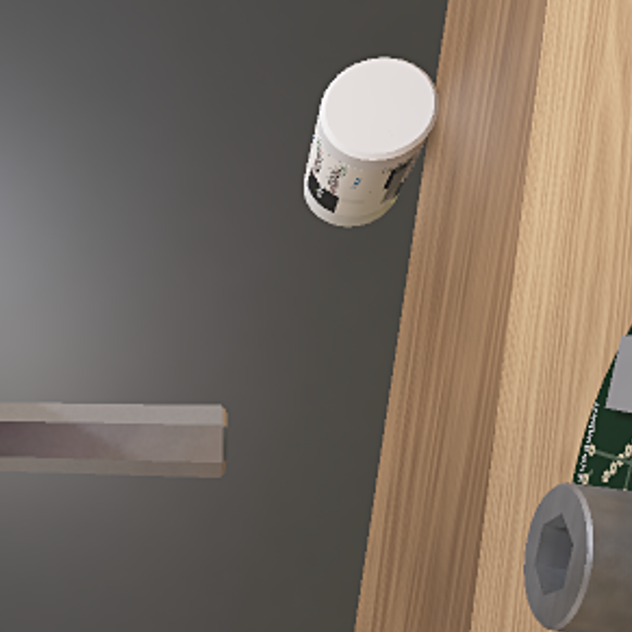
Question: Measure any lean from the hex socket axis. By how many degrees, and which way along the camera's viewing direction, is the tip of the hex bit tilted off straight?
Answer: 4° away from the camera

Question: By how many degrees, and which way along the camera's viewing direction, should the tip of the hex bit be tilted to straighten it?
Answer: 4° toward the camera

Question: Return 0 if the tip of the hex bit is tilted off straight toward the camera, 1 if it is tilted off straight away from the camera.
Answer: 1

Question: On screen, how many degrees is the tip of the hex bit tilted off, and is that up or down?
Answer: 7°, up

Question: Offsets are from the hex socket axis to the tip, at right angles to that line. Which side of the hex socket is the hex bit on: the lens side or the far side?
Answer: the lens side

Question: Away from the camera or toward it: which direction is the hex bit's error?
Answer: Toward the camera.

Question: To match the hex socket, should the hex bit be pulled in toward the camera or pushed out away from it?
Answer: Pushed out

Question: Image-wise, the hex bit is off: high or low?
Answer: High

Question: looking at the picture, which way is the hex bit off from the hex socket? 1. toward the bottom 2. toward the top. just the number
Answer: 2

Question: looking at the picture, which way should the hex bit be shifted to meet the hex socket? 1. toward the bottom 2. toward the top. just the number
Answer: 1
